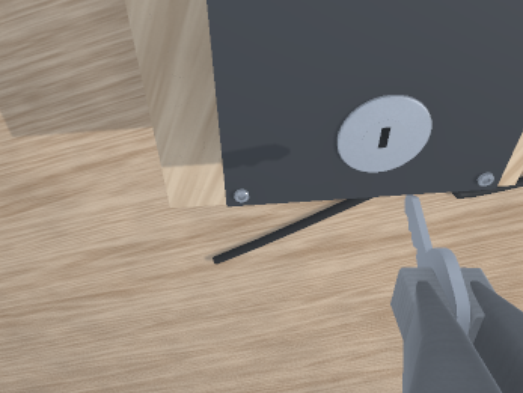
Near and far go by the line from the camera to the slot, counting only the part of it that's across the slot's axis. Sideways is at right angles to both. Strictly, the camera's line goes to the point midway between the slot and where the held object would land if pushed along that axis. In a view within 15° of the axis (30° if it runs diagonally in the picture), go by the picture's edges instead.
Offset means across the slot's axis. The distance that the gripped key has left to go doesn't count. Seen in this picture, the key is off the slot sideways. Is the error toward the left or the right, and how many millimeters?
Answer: Toward the right, 1 mm
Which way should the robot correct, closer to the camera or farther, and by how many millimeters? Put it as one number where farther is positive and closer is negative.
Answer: -3 mm
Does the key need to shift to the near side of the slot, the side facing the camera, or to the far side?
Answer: near
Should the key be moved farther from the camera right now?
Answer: No
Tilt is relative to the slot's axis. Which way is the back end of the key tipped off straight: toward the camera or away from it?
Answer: The back end is tipped away from the camera.
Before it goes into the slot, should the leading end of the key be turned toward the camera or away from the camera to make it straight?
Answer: away
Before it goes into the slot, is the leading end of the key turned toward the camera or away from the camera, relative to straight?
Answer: toward
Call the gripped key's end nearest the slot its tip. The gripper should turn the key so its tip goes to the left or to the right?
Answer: So the tip goes to the left.
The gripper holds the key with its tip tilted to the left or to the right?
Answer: The tip is tilted to the right.
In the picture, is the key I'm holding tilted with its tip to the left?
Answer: No
